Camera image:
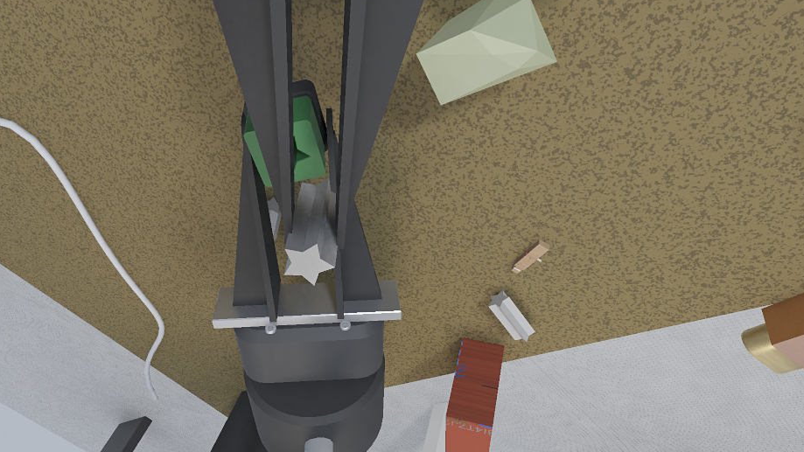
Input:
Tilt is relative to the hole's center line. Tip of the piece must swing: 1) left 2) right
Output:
1
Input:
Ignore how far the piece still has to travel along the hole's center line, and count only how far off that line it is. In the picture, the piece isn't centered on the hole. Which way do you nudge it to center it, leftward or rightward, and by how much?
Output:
Leftward, 10.9 mm
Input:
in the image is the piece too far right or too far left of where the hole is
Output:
too far right
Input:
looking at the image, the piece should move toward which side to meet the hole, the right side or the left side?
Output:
the left side
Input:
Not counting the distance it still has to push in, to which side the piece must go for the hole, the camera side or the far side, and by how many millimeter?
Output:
To the camera side, 1.8 mm.
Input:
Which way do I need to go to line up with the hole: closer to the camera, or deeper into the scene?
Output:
Closer to the camera.
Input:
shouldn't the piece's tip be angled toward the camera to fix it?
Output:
yes
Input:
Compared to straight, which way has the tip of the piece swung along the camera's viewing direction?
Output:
Away from the camera
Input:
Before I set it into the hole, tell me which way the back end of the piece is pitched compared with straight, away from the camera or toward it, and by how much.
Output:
Toward the camera by 9°
